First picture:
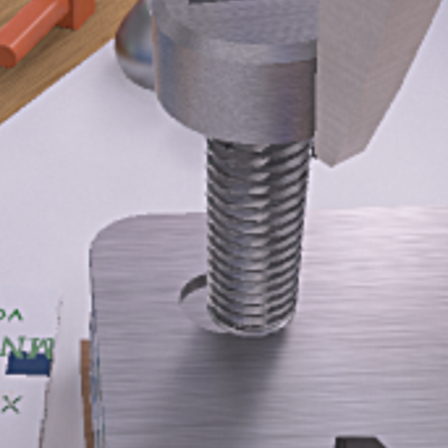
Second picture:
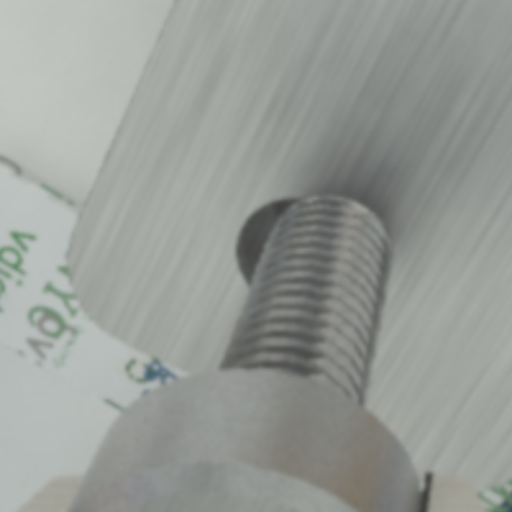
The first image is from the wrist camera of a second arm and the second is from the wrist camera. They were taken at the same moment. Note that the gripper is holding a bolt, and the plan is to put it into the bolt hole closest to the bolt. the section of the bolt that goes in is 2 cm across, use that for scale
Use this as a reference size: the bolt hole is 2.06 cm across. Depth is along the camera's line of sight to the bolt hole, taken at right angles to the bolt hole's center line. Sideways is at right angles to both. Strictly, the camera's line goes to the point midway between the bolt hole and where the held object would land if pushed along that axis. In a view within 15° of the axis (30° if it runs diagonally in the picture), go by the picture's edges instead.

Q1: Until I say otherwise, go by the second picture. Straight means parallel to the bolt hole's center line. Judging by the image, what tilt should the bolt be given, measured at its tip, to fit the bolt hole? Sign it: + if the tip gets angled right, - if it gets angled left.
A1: 2.7°

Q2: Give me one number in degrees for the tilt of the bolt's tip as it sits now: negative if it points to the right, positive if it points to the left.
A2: +2.7°

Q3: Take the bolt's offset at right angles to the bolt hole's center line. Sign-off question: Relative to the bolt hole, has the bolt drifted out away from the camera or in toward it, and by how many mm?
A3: In toward the camera, 4.6 mm

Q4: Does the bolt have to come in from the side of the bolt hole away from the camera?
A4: No

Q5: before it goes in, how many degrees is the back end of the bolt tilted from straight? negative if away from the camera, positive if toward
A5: -5.2°

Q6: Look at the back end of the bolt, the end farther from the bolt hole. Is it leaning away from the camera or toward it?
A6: Away

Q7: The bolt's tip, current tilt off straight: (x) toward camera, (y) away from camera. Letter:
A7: x

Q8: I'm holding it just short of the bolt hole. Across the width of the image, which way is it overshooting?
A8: To the right.

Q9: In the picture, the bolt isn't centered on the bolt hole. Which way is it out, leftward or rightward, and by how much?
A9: Rightward, 4.3 mm
